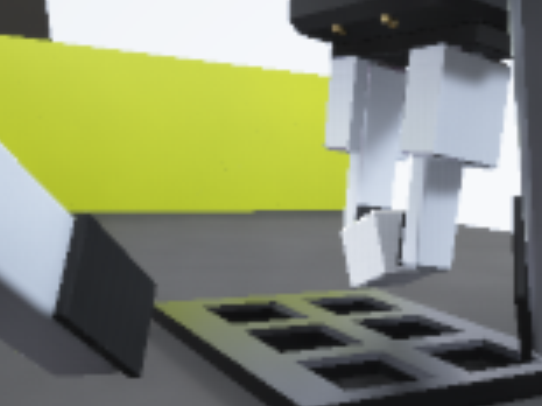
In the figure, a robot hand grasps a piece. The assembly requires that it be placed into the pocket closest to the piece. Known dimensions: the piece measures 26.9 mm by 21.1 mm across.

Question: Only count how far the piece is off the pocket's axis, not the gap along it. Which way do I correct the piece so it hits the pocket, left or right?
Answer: right
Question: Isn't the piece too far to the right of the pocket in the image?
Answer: No
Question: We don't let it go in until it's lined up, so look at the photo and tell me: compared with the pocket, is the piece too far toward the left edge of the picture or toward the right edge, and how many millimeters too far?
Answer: Toward the left edge, 4 mm
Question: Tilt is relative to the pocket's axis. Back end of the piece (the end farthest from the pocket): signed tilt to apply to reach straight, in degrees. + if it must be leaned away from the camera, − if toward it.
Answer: -16°
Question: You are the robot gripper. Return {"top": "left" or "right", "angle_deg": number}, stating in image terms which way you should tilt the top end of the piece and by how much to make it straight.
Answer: {"top": "right", "angle_deg": 10}
